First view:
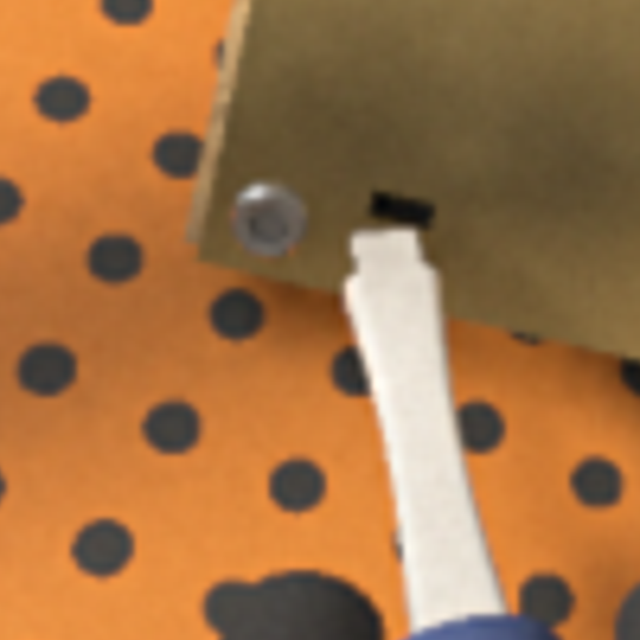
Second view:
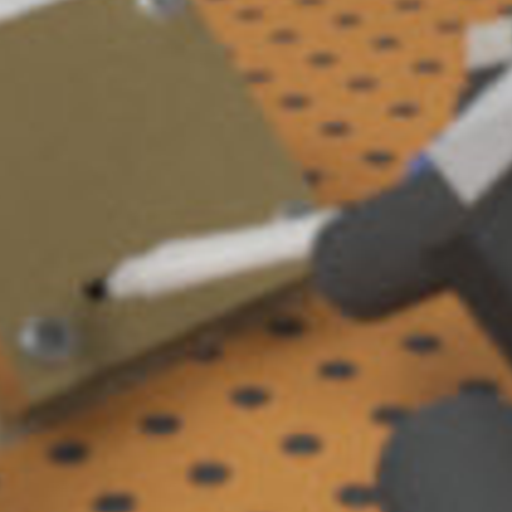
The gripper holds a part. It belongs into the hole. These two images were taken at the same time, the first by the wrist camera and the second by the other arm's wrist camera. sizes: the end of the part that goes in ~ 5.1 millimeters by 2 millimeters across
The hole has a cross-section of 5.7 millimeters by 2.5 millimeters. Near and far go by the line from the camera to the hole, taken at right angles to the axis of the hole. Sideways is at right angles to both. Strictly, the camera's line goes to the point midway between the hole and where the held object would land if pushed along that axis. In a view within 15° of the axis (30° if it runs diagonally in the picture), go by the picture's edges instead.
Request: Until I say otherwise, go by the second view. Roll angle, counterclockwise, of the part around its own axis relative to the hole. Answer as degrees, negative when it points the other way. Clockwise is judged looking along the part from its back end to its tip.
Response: +14
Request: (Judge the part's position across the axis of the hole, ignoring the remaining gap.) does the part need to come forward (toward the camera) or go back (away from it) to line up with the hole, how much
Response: back, 1.2 mm
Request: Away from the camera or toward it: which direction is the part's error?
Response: Toward the camera.
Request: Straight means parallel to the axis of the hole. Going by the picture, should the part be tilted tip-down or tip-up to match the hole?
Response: tip-down
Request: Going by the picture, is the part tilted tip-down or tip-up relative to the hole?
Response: tip-up
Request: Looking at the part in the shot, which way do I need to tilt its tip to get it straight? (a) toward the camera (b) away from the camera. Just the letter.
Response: b
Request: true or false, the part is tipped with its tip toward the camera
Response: true
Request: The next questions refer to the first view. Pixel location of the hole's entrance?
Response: (402,210)
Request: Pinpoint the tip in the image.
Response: (383,240)
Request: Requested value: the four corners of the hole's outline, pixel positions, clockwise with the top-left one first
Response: (373,189), (437,204), (430,231), (366,216)
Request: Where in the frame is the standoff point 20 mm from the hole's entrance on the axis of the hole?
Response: (386,293)
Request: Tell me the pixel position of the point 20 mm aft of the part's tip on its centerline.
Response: (417,410)
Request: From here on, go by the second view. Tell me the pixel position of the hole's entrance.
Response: (103,287)
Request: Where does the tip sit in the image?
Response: (120,278)
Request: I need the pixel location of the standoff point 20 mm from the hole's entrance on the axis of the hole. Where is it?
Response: (174,220)
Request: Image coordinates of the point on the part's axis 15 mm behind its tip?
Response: (218,257)
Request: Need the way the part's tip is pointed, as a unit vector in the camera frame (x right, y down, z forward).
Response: [-0.67, 0.26, 0.69]
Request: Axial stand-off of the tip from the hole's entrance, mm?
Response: 5.9 mm
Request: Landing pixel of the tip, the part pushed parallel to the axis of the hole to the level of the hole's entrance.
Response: (100,297)
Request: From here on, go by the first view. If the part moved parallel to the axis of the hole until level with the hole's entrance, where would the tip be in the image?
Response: (388,218)
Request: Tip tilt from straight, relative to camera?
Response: 20° toward the camera.
